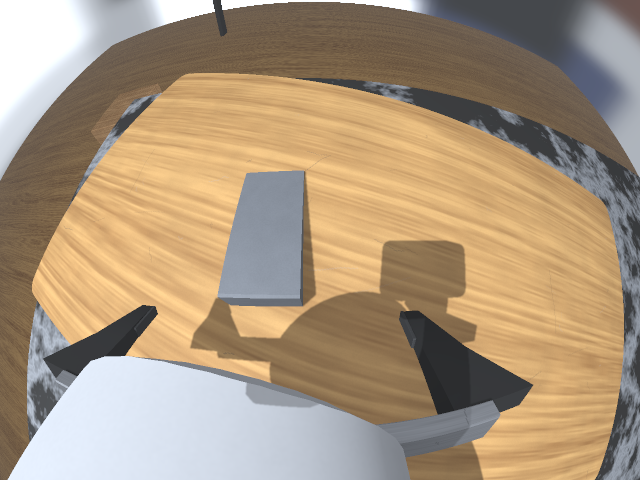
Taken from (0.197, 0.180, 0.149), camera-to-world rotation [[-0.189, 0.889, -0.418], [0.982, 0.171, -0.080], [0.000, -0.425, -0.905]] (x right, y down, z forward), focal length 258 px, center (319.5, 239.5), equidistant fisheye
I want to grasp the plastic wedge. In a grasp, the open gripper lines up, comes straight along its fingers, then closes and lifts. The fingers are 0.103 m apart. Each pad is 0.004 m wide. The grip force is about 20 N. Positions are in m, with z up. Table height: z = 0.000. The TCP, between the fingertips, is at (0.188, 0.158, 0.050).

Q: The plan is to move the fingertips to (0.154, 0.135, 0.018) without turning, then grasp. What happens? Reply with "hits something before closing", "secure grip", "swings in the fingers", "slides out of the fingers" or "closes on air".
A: secure grip
